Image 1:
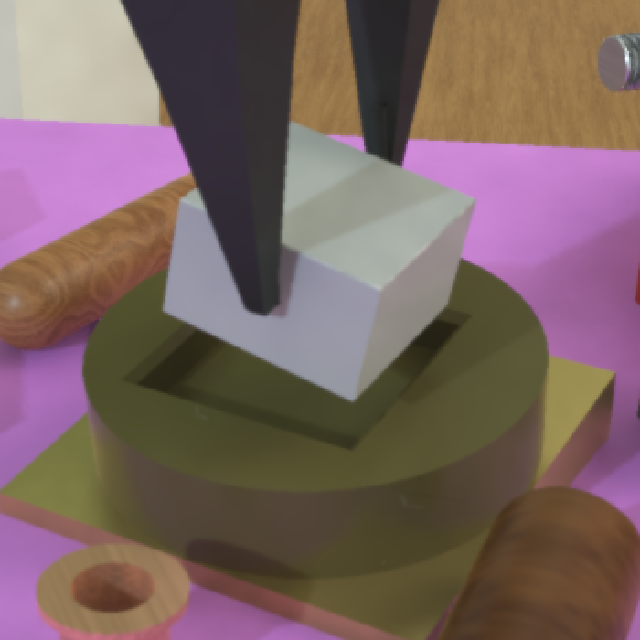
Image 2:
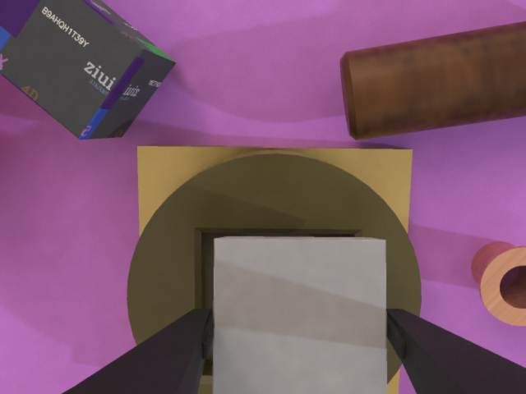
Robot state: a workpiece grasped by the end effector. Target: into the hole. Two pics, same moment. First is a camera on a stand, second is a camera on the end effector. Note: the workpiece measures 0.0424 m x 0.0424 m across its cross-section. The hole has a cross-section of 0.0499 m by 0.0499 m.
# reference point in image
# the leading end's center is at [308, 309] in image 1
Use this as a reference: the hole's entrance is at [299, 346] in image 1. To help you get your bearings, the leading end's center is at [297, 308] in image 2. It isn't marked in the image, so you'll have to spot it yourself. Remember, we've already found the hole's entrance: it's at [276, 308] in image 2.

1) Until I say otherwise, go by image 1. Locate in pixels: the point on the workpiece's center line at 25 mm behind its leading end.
[331, 202]
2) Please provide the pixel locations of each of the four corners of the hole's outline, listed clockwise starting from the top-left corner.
[134, 377], [258, 265], [460, 317], [348, 442]
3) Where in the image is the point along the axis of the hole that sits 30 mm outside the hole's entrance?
[294, 220]
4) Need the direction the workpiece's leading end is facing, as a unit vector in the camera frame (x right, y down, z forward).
[-0.15, 0.78, 0.61]
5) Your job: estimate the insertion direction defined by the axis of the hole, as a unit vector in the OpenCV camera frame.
[0.06, 0.82, 0.57]
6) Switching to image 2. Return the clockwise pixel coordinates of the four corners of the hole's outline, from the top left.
[200, 233], [356, 235], [349, 380], [201, 378]
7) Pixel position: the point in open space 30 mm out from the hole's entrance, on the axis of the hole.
[280, 351]
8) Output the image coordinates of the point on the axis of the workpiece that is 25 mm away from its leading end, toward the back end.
[298, 325]
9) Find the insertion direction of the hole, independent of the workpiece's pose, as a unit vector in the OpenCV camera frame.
[0.00, -0.15, 0.99]
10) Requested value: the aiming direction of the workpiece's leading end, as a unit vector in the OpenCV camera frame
[0.06, 0.06, 1.00]
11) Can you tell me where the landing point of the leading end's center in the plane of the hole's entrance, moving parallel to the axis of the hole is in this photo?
[294, 291]
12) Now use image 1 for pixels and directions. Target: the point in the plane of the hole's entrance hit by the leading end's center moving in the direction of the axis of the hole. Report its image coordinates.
[310, 367]
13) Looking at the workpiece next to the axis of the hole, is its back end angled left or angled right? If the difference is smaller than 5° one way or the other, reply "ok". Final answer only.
Right
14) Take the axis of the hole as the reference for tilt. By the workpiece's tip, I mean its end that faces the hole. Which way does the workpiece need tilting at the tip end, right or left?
Right
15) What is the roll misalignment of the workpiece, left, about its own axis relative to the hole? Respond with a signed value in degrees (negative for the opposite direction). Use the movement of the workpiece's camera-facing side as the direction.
-0.7
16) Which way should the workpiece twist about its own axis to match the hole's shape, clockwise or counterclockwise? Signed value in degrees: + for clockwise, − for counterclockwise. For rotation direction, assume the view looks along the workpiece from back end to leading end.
0.7
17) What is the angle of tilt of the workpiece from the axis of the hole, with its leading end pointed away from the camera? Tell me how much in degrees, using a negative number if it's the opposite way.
2.9
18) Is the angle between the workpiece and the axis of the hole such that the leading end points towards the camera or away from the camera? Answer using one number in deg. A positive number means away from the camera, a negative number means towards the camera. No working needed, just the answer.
2.9
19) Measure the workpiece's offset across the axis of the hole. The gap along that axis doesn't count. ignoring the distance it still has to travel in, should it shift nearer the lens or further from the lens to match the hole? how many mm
further from the lens, 8.0 mm
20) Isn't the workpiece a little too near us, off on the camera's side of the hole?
Yes
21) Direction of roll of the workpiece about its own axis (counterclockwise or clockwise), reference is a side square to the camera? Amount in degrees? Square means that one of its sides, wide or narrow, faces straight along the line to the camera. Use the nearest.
Clockwise, 21.9°
